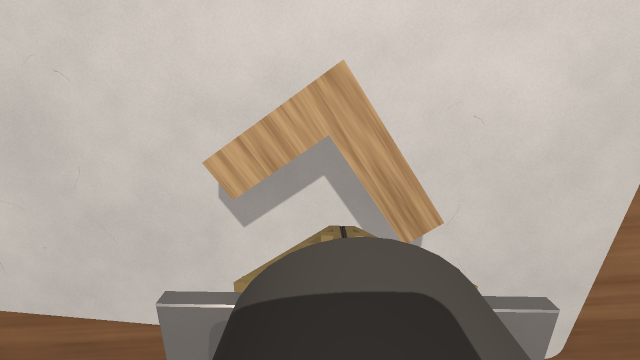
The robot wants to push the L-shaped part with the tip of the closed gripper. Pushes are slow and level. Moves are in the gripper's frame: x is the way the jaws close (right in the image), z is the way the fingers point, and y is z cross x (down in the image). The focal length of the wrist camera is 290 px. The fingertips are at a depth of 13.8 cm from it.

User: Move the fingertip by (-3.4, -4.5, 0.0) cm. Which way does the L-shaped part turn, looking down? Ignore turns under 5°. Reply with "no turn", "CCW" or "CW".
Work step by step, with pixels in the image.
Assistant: The push goes from (341, 232) to (265, 136).
In the image, it goes mostly up.
The center of mass is at (333, 151).
The push's line passes left of the center of mass.
Pushing up, left of the center of mass, turns it clockwise.
Answer: CW

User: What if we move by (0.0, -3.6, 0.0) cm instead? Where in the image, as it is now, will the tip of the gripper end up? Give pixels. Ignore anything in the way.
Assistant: (344, 159)

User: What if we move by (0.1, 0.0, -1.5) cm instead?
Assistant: (345, 249)
